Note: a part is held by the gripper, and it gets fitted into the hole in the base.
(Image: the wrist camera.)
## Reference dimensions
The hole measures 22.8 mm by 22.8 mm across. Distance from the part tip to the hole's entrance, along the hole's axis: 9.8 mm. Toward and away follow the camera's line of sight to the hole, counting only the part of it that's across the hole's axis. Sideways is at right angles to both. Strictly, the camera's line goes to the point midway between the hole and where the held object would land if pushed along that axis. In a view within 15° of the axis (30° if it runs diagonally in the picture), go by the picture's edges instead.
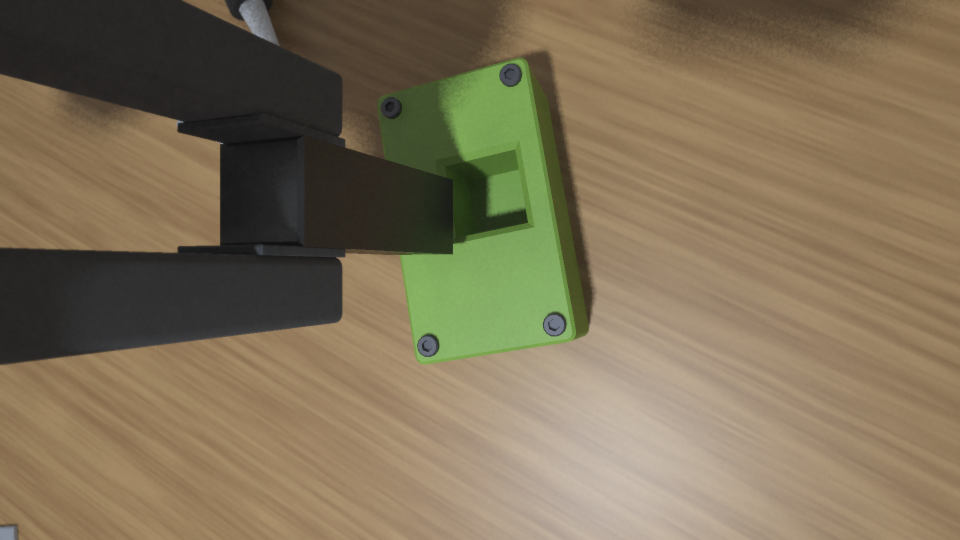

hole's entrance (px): (483, 192)
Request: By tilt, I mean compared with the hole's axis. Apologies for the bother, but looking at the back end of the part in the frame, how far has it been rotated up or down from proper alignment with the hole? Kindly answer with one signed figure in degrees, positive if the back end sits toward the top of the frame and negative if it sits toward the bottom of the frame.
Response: -6°
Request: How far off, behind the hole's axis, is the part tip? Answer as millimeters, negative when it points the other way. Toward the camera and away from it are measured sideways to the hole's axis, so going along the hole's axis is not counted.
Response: 10.6
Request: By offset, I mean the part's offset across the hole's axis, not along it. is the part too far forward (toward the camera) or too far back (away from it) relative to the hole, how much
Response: too far back, 10.6 mm
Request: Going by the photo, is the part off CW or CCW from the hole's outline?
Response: It's off 11° CW.
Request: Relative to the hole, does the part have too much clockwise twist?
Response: Yes.
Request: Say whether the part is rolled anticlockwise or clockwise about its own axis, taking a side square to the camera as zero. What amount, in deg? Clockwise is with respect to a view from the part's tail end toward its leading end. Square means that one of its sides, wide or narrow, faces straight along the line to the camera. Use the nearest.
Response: 10° anticlockwise
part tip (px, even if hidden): (421, 218)
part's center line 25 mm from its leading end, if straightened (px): (386, 205)
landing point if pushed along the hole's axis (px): (433, 222)
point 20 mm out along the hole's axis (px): (464, 180)
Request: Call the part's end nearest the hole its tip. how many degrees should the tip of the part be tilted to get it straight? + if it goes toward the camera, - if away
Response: -5°
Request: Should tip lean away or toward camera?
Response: away
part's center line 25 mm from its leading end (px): (375, 211)
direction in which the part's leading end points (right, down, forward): [0.40, 0.00, 0.92]
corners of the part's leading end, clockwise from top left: (393, 187), (451, 183), (451, 251), (393, 251)
